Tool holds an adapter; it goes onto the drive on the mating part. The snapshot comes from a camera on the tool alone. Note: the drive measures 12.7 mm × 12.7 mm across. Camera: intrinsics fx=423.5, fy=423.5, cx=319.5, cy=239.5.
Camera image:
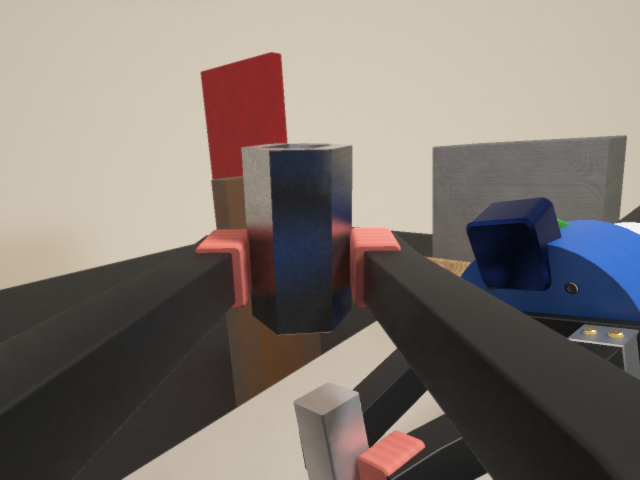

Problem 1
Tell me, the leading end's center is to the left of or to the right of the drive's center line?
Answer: Left

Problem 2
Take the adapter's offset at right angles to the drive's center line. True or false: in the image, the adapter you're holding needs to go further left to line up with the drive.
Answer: False

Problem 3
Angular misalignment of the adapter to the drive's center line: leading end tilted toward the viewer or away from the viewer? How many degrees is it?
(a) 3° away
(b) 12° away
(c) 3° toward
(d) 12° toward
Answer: b

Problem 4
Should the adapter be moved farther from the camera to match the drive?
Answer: No

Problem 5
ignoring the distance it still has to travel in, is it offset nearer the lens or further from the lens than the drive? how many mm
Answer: further from the lens, 4.0 mm

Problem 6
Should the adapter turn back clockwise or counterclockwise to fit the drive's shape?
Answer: clockwise

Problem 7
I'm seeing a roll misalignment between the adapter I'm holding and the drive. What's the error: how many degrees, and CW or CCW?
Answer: 25° CCW

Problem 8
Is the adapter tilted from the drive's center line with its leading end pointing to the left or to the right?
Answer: Left

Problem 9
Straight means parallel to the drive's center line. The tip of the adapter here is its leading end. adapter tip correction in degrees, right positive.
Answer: 9
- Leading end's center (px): (302, 313)
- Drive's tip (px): (325, 397)
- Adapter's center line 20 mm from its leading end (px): (300, 239)
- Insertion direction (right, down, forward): [0.18, 0.98, 0.09]
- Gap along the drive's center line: 21.9 mm
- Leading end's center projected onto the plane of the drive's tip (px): (317, 392)
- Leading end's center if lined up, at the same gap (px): (309, 315)
